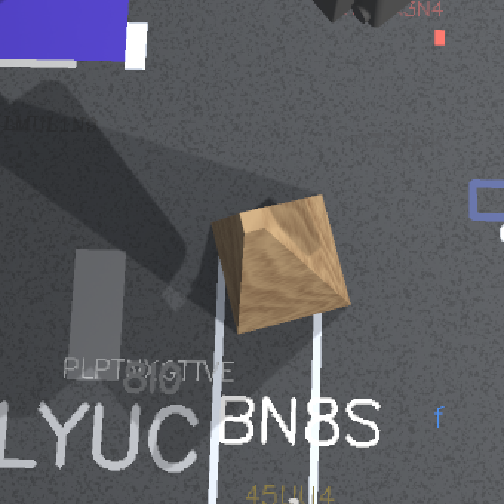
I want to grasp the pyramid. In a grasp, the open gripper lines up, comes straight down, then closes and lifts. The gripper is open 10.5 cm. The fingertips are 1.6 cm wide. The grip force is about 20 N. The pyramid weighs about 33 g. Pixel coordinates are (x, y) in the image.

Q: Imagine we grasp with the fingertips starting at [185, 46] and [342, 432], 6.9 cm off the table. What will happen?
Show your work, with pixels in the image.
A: Way in: clear.
The fingers overlap it by 1.6 cm from their tips.
Width at the pads: 1.2 cm
Once gripped, the pads press on it about 10° from head-on.
Weight: about 33 g
Center of mass: [274, 255], 0.0 cm horizontally from the middle of where it's gripped
The pads can hold that.
Answer: It's held firmly, and lifts cleanly.
